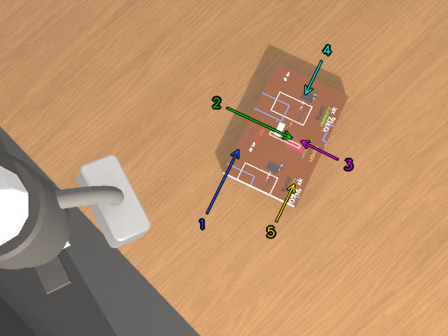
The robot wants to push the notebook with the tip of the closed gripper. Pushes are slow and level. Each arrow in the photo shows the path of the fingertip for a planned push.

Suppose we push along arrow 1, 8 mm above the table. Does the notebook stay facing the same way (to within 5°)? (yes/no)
no
